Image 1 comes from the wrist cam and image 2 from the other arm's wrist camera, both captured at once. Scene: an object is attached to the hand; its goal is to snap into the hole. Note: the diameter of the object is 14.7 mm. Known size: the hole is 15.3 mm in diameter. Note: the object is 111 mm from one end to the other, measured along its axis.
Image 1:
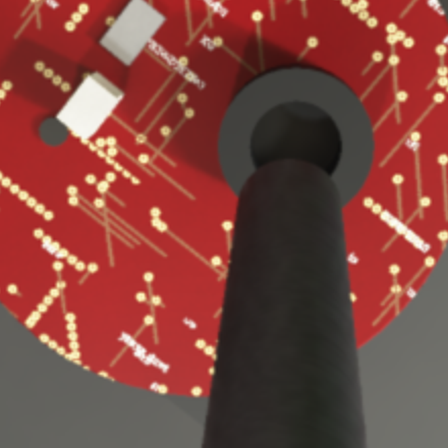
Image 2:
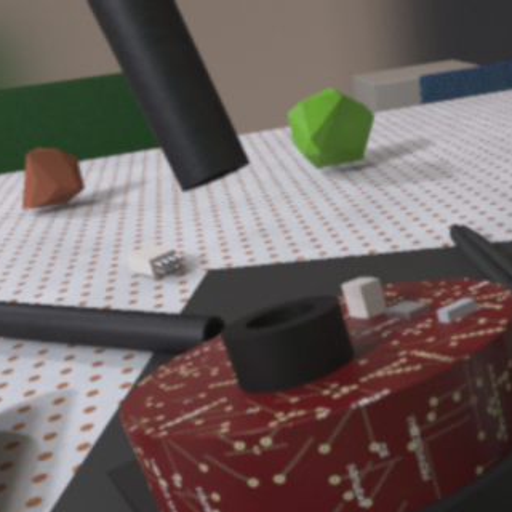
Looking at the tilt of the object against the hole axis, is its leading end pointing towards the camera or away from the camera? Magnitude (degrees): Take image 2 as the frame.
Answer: Towards, 4.7 degrees
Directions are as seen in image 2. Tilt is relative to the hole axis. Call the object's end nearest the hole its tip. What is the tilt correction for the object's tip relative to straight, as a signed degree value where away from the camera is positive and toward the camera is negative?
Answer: +4.7°
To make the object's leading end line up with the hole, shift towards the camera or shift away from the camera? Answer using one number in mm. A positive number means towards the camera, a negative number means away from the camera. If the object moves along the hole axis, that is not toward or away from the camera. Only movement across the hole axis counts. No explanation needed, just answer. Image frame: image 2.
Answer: +3.1
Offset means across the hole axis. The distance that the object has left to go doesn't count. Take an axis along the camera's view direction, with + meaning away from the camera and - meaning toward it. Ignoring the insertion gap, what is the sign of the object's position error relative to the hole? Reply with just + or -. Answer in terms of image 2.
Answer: +
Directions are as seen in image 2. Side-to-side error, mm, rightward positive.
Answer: -3.4 mm
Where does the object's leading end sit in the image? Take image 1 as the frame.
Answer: (289, 208)
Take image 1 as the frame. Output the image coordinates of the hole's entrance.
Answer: (295, 147)
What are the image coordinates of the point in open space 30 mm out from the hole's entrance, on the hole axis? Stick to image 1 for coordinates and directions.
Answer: (297, 177)
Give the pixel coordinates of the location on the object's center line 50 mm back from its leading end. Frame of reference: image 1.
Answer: (285, 385)
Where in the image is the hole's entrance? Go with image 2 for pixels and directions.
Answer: (279, 315)
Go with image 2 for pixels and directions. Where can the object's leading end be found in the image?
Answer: (216, 177)
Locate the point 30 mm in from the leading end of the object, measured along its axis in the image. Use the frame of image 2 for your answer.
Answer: (142, 22)
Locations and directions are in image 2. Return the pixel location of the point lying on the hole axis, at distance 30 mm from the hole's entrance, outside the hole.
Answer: (233, 172)
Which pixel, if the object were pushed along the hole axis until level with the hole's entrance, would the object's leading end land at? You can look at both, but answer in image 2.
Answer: (263, 317)
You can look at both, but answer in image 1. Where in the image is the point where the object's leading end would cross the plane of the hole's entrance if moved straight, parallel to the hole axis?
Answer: (289, 173)
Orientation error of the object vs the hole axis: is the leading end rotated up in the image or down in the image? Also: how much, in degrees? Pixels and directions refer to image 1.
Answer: Up, 9.1 degrees
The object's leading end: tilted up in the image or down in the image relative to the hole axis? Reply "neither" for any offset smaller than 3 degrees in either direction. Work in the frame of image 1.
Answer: Up
